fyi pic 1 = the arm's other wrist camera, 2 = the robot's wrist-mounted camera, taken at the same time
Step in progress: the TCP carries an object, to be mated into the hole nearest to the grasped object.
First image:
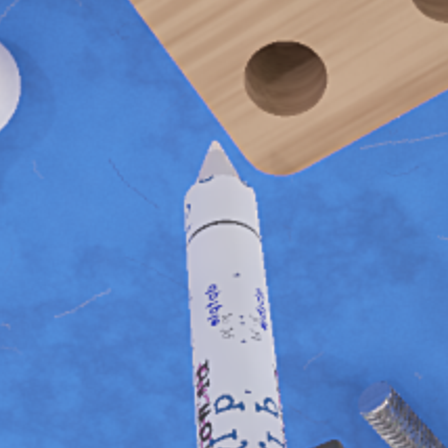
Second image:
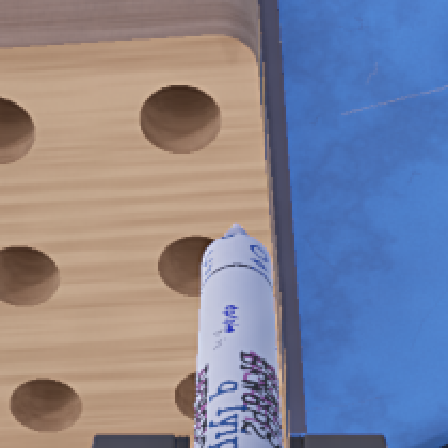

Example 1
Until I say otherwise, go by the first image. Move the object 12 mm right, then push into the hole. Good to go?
Not yet. Swing the object's rear end 6° left and 11° closer to the camera, pivoting on its leading end. Then make that move, and push it straight in.
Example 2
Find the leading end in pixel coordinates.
(214, 143)
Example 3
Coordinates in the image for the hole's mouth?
(285, 79)
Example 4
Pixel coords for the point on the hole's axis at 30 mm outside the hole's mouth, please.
(286, 164)
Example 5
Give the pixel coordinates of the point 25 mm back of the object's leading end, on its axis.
(224, 256)
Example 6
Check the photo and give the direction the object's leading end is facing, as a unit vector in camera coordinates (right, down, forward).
[-0.08, -0.55, 0.83]
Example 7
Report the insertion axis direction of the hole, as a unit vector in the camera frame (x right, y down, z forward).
[0.02, -0.38, 0.93]
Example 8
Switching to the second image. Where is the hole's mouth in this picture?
(180, 119)
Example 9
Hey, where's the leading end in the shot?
(236, 226)
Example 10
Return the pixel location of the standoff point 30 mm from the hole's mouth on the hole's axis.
(172, 226)
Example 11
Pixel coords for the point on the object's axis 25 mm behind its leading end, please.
(237, 303)
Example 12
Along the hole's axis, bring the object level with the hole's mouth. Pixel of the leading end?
(236, 144)
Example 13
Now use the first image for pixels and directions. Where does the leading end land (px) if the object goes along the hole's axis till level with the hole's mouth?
(220, 79)
